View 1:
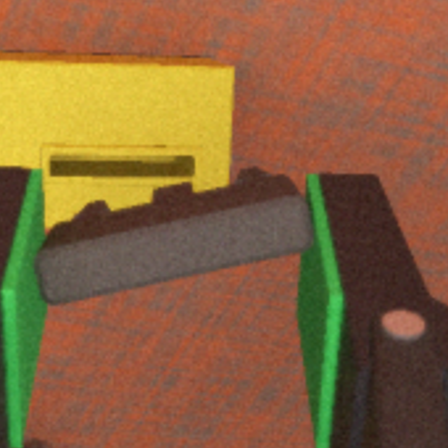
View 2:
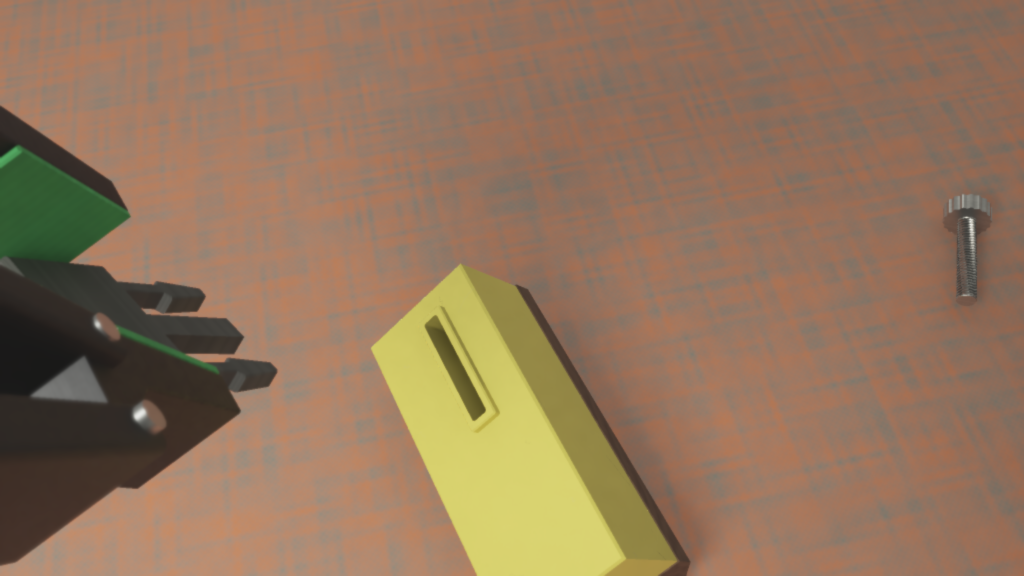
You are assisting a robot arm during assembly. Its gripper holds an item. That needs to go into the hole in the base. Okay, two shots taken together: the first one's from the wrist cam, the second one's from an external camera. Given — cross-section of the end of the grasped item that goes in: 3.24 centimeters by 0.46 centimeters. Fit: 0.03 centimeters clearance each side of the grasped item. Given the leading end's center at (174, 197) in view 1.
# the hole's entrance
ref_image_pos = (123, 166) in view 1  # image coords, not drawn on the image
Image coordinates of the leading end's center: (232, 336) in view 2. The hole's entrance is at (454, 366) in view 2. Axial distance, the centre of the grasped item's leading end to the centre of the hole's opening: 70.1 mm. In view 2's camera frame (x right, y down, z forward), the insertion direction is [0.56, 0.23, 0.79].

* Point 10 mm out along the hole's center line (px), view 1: (129, 173)
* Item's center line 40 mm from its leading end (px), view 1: (173, 245)
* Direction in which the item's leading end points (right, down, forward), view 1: [-0.02, -0.11, 0.99]
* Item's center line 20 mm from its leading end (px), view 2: (156, 333)
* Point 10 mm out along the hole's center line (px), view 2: (430, 359)
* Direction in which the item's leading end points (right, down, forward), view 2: [0.49, 0.07, 0.87]
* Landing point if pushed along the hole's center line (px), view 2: (440, 387)
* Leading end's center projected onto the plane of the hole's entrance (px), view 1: (115, 137)
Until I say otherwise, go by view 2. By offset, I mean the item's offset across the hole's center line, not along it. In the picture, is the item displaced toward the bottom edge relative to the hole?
Yes
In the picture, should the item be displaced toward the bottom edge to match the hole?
No
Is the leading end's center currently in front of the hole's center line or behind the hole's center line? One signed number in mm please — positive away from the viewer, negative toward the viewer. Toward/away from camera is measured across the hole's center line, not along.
3
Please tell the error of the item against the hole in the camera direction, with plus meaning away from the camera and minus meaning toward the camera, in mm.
+3 mm
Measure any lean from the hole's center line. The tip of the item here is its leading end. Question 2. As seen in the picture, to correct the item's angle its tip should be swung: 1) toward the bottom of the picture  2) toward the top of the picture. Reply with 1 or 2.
1
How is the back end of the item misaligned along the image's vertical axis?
Tilted down
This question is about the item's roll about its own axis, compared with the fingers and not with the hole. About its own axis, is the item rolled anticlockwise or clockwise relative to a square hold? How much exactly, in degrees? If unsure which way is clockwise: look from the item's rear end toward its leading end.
Anticlockwise, 14 degrees
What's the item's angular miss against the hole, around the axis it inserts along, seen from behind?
15 degrees counterclockwise
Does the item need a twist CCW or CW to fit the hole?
It needs a 15° twist CW.
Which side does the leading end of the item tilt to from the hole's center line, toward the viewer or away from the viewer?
Away
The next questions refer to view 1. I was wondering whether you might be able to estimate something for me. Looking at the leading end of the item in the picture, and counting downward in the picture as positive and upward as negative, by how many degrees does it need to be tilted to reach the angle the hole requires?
-2°
